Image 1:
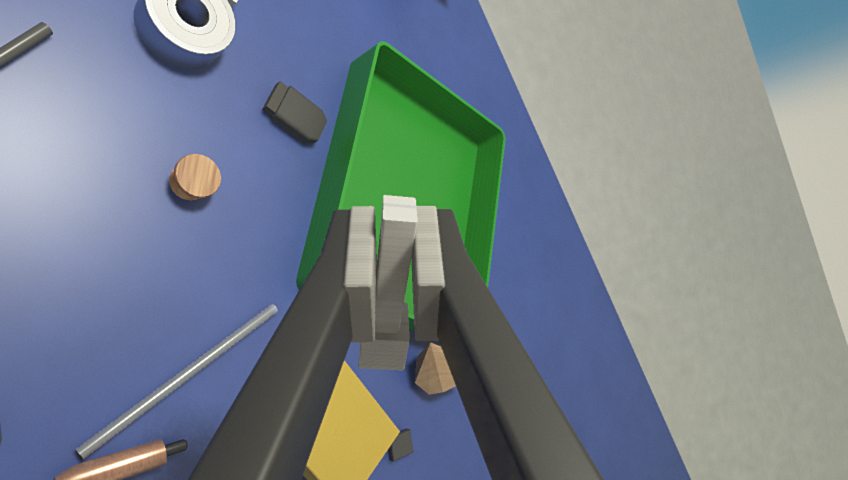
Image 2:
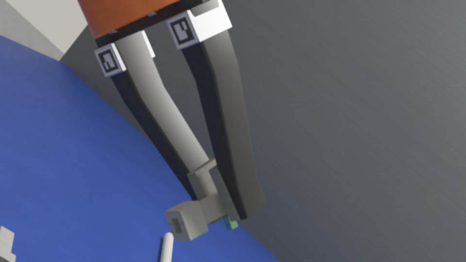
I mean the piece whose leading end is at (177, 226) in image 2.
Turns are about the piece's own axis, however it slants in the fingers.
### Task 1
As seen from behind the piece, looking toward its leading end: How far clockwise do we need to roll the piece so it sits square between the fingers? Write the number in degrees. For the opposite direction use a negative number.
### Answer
0
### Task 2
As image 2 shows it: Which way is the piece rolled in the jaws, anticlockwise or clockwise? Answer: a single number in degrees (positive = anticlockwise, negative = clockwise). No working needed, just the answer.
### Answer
0
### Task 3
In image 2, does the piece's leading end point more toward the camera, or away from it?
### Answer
toward
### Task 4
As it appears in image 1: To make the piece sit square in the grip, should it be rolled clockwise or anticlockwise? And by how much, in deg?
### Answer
0°
